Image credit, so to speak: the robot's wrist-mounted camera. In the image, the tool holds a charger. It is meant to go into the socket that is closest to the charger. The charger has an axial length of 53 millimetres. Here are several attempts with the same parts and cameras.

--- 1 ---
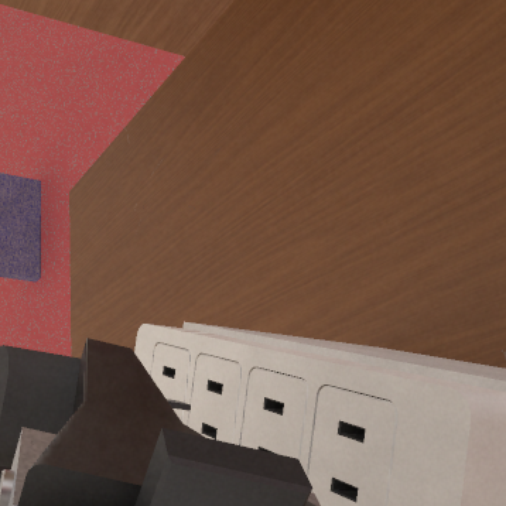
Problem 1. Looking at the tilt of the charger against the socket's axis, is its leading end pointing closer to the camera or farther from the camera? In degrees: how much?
1° closer
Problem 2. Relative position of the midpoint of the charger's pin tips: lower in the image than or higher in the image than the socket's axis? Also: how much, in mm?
1 mm lower
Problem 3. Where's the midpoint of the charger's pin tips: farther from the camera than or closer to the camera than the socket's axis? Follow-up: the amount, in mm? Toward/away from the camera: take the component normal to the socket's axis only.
9 mm farther
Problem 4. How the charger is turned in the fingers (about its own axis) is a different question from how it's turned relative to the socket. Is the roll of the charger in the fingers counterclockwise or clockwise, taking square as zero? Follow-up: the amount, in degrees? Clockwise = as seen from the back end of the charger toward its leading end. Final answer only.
24° counterclockwise
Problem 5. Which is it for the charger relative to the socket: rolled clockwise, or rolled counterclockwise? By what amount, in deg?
2° counterclockwise

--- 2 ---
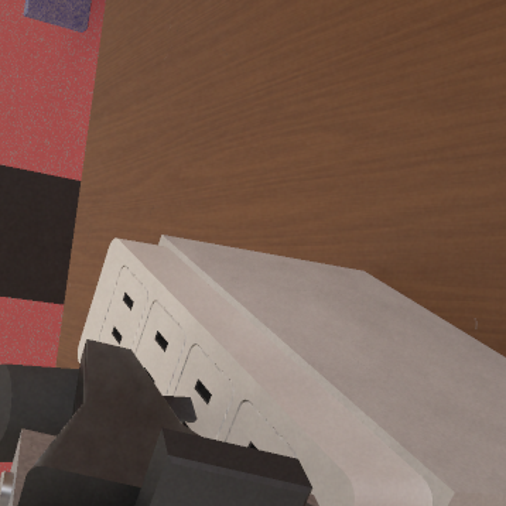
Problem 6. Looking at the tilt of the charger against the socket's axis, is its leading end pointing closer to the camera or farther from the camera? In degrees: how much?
0°
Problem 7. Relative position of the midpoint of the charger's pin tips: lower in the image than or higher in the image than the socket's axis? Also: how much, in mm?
3 mm lower
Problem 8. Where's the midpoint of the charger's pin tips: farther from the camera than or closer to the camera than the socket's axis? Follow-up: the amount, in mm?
2 mm closer
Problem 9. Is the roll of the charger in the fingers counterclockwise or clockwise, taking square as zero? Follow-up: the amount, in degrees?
27° clockwise
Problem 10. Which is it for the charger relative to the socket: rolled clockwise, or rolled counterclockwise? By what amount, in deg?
27° clockwise
